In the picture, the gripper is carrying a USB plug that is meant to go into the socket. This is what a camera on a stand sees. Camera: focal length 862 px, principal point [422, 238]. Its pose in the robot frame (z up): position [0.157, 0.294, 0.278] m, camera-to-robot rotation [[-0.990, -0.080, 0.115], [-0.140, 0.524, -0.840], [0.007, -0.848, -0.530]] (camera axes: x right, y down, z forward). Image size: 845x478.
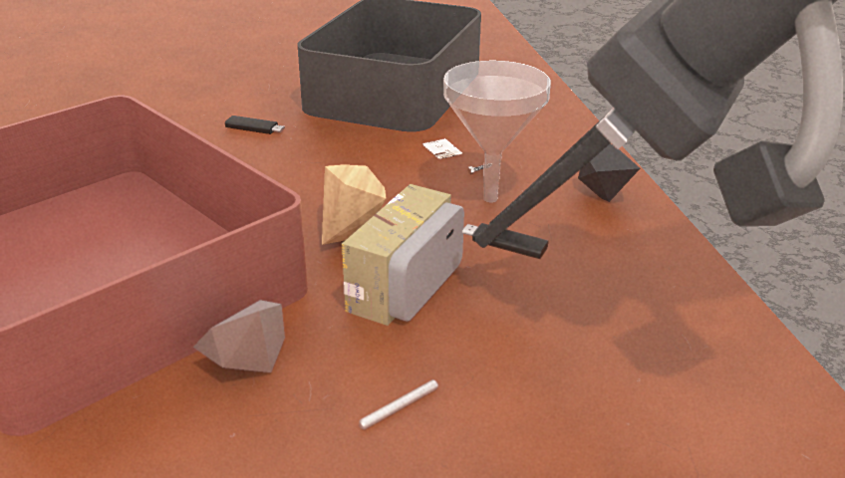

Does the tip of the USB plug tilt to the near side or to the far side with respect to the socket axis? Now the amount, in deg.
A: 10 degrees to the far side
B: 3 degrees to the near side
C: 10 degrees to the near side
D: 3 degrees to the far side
B
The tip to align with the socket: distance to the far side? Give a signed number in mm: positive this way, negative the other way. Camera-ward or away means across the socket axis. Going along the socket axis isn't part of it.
1.6
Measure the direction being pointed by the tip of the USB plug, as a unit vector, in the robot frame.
[0.96, -0.29, 0.02]
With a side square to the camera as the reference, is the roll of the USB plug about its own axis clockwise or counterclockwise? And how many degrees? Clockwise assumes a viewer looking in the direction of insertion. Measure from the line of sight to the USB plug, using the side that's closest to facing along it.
Hard to tell from this view: probably between 16 degrees counterclockwise and 47 degrees counterclockwise. A closer look or another angle would help.
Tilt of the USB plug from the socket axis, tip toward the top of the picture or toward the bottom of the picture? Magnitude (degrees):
0 degrees
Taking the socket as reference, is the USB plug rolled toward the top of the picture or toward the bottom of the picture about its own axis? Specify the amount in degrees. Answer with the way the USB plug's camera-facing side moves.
Unclear from this view: somewhere between 18 degrees up and 13 degrees down. I'd look again from closer, or from another side.
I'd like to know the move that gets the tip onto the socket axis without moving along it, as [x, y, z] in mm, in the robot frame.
[0.5, 1.4, -5.1]
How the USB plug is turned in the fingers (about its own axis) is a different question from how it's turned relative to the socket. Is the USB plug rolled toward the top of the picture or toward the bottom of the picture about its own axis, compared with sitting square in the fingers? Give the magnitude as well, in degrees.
Hard to tell from this view: probably between 12 degrees up and 19 degrees down. I'd look again from closer, or from another side.
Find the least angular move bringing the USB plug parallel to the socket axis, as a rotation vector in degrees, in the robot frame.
[0, 1, -3]
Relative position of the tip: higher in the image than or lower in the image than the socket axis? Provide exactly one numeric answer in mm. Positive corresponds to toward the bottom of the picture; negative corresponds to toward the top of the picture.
-5.0
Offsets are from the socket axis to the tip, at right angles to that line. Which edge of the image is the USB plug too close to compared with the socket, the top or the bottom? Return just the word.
top
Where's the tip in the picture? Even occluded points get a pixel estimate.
[465, 228]
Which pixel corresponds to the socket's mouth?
[450, 234]
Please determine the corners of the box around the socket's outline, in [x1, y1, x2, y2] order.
[446, 229, 453, 239]
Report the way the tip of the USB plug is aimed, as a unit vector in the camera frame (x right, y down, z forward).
[-0.91, -0.25, 0.34]
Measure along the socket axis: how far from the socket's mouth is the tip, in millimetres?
8.2 mm
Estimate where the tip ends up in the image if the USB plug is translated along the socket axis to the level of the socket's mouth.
[451, 224]
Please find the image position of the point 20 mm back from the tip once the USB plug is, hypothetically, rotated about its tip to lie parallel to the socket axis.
[499, 238]
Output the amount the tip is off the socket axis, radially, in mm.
5.3 mm
